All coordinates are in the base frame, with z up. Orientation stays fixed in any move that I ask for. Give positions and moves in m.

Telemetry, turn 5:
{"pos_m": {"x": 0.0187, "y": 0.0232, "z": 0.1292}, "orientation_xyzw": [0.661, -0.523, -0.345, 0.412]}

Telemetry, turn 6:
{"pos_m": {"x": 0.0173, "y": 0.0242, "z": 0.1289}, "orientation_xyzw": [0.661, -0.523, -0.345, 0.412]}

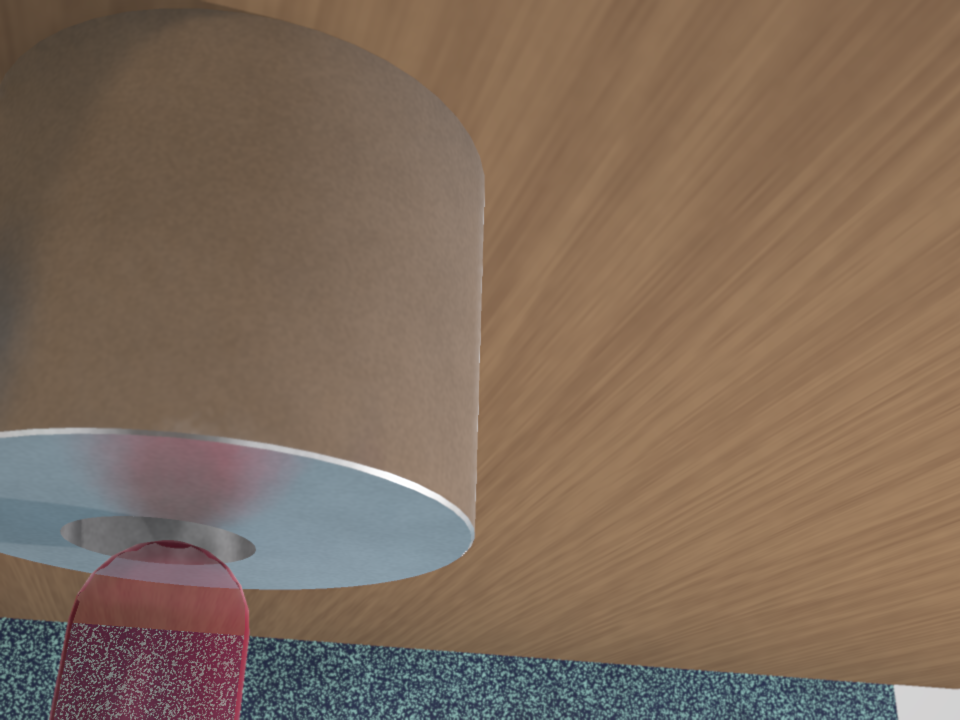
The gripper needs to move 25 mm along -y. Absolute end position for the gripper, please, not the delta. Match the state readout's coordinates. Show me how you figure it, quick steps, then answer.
Now at {"x": 0.0173, "y": 0.0242, "z": 0.1289}
Move by {"x": 0.0000, "y": -0.0250, "z": 0.0000}
x: 0.0173 + 0.0000 = 0.0173
y: 0.0242 - 0.0250 = -0.0008
z: 0.1289 + 0.0000 = 0.1289
=> {"x": 0.0173, "y": -0.0008, "z": 0.1289}
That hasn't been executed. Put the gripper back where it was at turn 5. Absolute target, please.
{"x": 0.0187, "y": 0.0232, "z": 0.1292}
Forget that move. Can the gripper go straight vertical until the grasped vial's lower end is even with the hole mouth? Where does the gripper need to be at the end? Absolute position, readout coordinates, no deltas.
{"x": 0.0173, "y": 0.0242, "z": 0.1277}
